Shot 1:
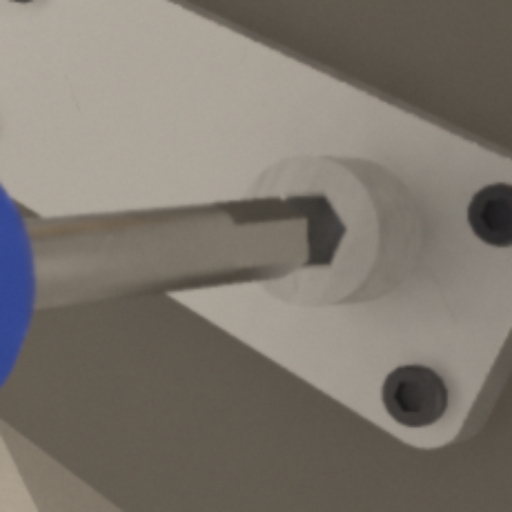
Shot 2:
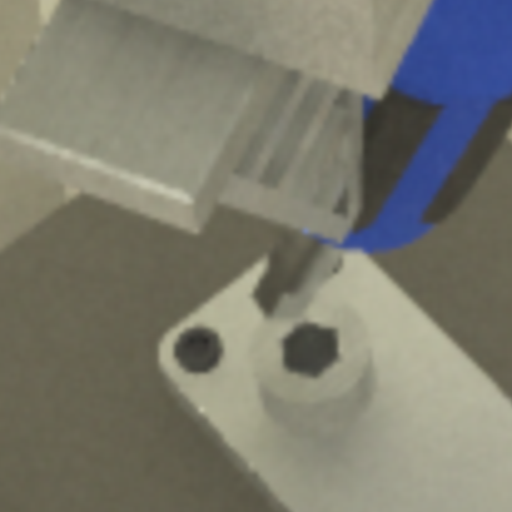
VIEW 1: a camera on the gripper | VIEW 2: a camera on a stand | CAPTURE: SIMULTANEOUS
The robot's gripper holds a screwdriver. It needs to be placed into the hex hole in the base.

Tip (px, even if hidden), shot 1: (284, 236)
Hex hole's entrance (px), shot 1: (305, 230)
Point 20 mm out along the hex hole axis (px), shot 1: (211, 232)
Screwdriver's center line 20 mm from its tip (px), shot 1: (130, 253)
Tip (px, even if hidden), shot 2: (280, 297)
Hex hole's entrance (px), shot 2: (310, 347)
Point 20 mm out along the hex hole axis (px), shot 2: (297, 279)
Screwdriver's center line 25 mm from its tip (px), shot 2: (326, 217)
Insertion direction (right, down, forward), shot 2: [0.06, 0.51, 0.86]
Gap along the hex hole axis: 11 mm
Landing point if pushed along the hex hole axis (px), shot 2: (288, 336)
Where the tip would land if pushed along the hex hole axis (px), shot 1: (335, 235)
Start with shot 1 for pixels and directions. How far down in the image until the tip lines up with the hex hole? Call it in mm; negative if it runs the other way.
-1
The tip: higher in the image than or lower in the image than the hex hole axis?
Lower
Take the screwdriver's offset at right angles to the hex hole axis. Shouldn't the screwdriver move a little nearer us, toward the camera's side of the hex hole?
No
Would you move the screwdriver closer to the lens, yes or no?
No
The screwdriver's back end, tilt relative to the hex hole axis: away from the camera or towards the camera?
Away
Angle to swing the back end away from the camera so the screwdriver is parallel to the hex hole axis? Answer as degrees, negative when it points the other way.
-18.1
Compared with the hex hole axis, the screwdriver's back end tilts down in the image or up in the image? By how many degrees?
3.6 deg down
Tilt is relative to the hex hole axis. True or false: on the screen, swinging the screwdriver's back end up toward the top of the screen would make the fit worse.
False
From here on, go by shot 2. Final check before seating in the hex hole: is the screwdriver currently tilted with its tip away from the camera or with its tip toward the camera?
It is tilted with its tip 6.7° away from the camera.
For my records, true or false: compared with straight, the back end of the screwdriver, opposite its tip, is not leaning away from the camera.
True
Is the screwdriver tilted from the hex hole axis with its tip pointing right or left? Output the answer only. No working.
Left
